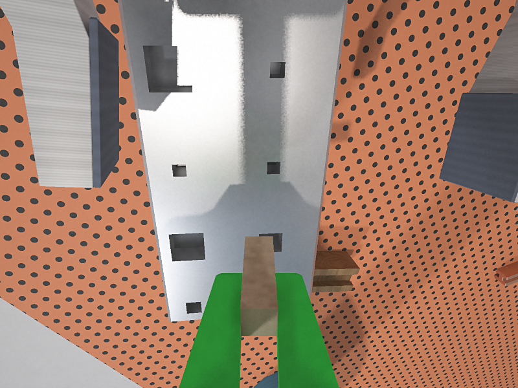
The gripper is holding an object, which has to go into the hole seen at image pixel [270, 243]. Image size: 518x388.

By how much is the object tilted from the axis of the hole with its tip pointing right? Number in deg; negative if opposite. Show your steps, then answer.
Tip at (258, 247)
30 mm back along its center line: (258, 322)
If it were straight, that would be at (272, 326)
The difference has a component of 12.5 px left
At about 4.3 px/mm, that's 12.5 / 4.3 = 2.9 mm
Its back end leans asin(2.9 / 30) = 6° that way, so its tip points right
Final answer: 6
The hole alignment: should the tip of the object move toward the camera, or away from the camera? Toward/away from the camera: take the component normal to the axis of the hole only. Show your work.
Tip at (258, 247), hole at (270, 243)
Gap along the axis ≈ 27.2 mm
Pushed straight in, it lands at (251, 204)
Its miss has a component of 41.2 px toward the camera
Scale that way ≈ 2.07 px/mm
Offset = 41.2 / 2.07 = 19.9 mm
Final answer: Away
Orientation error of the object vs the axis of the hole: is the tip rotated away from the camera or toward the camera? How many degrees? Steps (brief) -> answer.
Tip at (258, 247)
30 mm back along its center line: (258, 322)
If it were straight, that would be at (272, 326)
The difference has a component of 6.2 px toward the camera
At about 2.96 px/mm, that's 6.2 / 2.96 = 2.1 mm
Its back end leans asin(2.1 / 30) = 4° that way, so its tip points away from the camera
Final answer: Away, 4°
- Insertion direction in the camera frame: [-0.11, -0.47, 0.88]
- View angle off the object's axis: 34°
